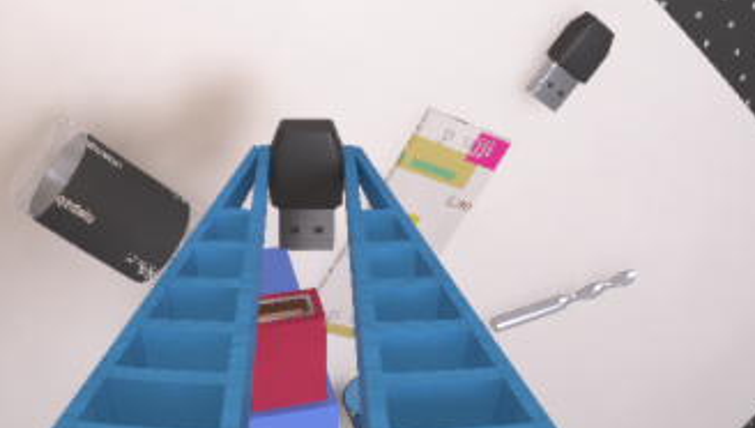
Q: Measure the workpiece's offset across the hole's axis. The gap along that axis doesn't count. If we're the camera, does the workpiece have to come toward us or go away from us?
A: toward us

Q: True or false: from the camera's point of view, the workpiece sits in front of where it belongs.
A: False

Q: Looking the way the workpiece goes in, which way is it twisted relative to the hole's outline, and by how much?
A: Clockwise, 12.2°

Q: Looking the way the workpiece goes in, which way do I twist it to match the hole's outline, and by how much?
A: Counterclockwise, 12.2°

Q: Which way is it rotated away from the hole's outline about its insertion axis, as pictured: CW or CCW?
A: CW

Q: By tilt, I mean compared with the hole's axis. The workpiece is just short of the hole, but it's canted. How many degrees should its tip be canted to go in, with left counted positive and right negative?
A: -1.6°

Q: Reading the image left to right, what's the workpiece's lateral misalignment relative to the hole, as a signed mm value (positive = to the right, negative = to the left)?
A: +6.4 mm

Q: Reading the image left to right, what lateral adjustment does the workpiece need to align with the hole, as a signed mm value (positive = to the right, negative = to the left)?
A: -6.4 mm

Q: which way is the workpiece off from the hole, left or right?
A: right
